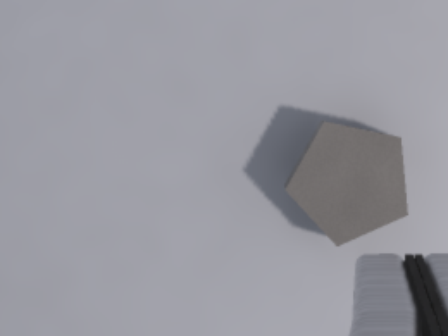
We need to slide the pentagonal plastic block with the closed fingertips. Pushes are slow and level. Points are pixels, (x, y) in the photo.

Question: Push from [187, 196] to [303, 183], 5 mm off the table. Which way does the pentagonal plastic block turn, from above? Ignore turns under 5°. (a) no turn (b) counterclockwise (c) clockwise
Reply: a

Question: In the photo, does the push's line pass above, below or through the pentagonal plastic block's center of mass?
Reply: Through it

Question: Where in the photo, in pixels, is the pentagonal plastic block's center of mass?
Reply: [348, 180]

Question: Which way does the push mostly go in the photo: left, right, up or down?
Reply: right
